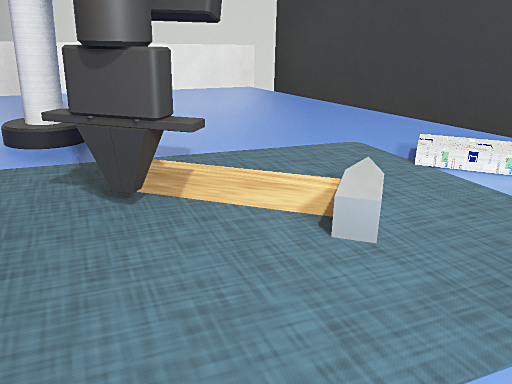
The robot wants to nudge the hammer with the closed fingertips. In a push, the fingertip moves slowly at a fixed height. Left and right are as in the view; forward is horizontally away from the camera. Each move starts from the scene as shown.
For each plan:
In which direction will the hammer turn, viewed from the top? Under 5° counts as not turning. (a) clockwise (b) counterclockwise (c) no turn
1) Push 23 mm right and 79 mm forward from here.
a
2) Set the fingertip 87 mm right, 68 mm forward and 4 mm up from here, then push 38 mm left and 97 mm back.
b
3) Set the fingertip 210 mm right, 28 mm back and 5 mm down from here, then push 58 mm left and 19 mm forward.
c
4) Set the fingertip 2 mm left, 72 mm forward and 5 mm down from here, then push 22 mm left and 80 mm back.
b
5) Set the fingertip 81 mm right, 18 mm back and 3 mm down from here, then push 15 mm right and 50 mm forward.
a
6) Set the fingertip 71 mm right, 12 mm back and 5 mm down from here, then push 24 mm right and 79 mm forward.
a
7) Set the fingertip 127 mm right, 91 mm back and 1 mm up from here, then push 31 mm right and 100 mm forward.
c
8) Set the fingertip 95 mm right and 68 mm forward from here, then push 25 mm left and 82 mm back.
b
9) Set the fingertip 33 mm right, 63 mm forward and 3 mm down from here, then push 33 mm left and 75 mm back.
b
